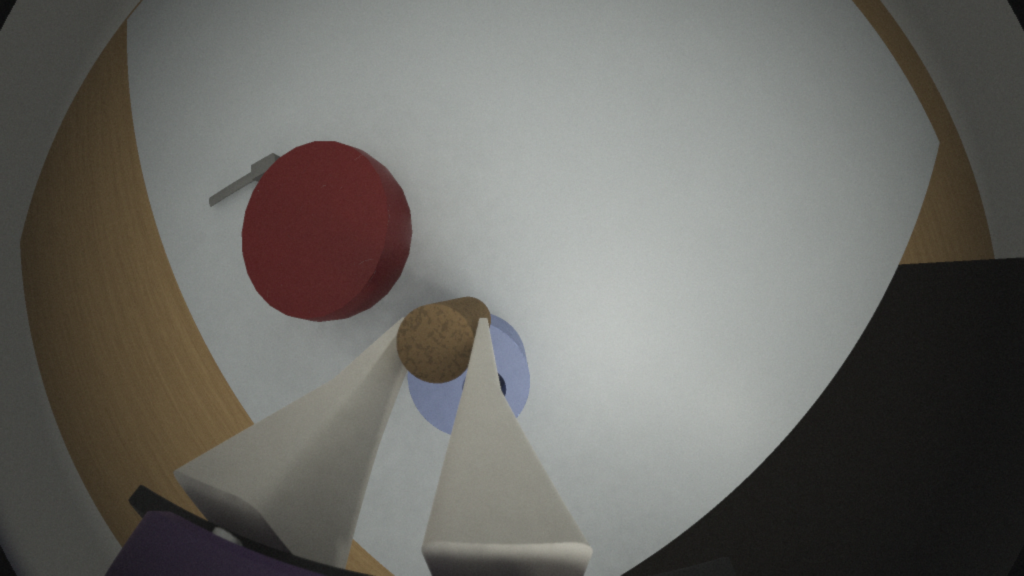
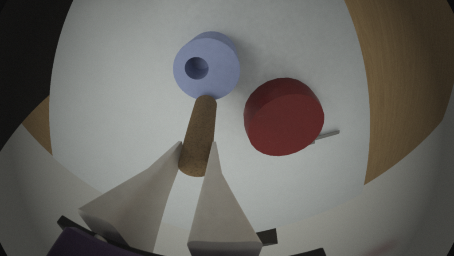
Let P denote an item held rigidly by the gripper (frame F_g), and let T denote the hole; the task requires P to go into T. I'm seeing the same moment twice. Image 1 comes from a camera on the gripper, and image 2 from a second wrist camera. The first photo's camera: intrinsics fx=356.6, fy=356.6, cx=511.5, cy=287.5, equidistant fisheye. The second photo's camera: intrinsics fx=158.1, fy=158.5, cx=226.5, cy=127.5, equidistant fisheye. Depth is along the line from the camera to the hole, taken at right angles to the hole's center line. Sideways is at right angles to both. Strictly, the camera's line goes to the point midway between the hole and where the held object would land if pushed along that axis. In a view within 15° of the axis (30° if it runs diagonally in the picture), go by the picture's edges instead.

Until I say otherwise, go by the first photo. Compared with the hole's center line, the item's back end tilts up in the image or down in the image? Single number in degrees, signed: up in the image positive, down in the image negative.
0.0
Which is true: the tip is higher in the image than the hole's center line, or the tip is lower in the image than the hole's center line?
Higher
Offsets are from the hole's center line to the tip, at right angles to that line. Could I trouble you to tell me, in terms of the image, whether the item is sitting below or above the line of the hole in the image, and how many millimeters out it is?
Above, 39 mm
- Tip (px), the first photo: (468,319)
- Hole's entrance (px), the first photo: (484,389)
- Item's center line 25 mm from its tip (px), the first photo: (461,324)
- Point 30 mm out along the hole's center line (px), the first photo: (479,407)
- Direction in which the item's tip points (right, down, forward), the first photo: [0.00, 0.00, 1.00]
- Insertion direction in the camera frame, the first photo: [0.00, 0.00, 1.00]
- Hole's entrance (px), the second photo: (196,68)
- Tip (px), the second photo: (205,104)
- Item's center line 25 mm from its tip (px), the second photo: (203,118)
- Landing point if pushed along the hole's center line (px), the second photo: (206,101)
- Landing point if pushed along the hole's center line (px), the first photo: (469,318)
